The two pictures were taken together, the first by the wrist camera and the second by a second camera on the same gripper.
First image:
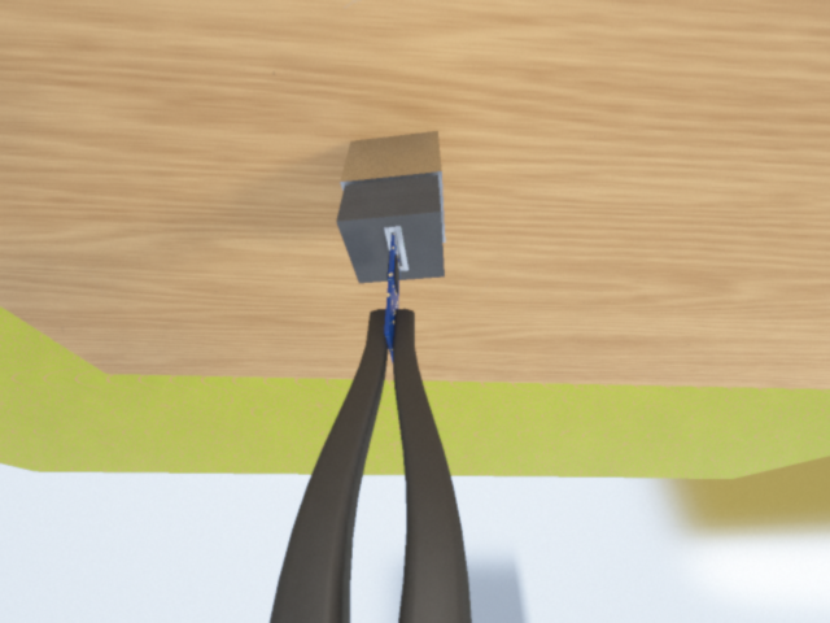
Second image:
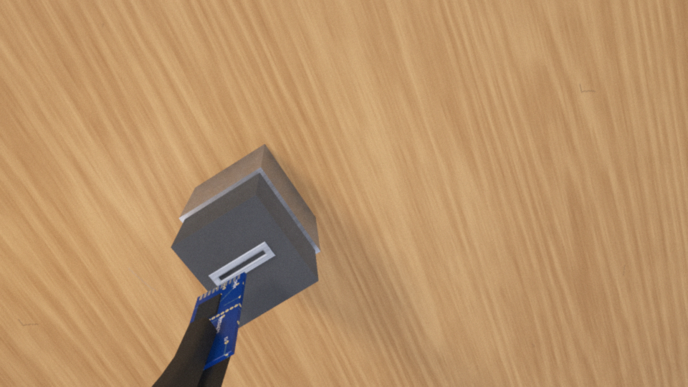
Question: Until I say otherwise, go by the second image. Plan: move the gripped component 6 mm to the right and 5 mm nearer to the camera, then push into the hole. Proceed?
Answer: Not yet. Twist the gripped component 3° anticlockwise, as seen from its tail end. Then make that move, and push it straight in.

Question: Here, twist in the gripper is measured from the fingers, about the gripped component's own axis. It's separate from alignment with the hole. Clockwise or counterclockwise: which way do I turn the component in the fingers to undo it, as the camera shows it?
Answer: clockwise

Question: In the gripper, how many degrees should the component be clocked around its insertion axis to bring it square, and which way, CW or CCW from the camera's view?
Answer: 3° CW
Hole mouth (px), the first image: x=396, y=251
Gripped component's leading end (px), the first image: x=395, y=253
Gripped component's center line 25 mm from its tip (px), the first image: x=393, y=293
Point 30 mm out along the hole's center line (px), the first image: x=394, y=296
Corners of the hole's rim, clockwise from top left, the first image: x=391, y=233, x=395, y=232, x=402, y=267, x=398, y=267
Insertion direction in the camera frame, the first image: [0.00, -0.79, 0.61]
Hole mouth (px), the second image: x=241, y=266
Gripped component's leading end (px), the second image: x=222, y=285
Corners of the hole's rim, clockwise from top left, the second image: x=218, y=277, x=262, y=250, x=265, y=254, x=221, y=281
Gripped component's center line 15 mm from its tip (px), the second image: x=217, y=305
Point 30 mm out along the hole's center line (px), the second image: x=234, y=303
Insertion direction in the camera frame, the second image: [-0.11, -0.33, 0.94]
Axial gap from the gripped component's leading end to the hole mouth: 10 mm
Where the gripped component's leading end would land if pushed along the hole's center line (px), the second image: x=225, y=273
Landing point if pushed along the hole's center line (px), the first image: x=396, y=238
